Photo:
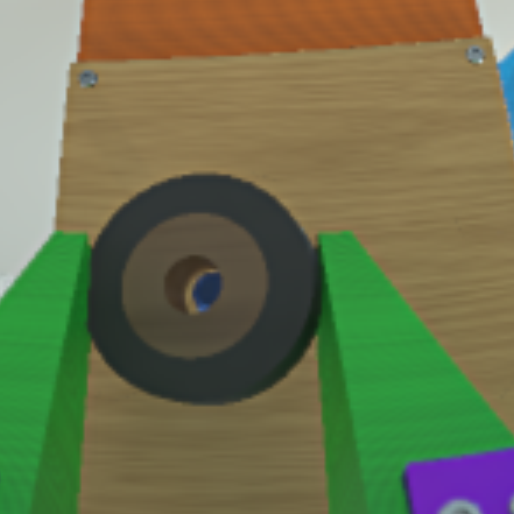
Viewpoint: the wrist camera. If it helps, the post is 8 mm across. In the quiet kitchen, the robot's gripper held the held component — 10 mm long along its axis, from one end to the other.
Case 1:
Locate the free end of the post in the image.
(214, 291)
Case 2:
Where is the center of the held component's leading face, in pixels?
(212, 296)
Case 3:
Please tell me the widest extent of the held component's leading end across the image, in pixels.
221 px
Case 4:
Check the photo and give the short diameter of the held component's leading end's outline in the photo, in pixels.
207 px
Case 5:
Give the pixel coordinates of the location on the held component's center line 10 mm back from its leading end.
(192, 284)
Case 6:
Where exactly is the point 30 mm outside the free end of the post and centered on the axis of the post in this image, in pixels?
(193, 248)
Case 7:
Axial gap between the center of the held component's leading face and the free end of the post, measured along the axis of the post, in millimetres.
Hard to tell from nearly end-on: about 0 to 9 mm. A side view would settle it.
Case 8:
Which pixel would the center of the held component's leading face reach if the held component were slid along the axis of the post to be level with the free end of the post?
(216, 303)
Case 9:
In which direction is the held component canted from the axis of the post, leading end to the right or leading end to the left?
Right
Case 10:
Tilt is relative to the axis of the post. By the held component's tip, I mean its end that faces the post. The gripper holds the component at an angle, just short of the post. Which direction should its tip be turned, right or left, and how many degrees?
Left, 12 degrees
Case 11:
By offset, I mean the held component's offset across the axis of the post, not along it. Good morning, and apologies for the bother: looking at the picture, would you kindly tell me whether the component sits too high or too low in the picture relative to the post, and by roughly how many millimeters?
Too low, by 2.2 mm
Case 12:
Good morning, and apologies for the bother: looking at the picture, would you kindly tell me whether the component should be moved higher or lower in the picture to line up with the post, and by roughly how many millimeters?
Higher, by 2.2 mm
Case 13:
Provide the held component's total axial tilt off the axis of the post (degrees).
12°
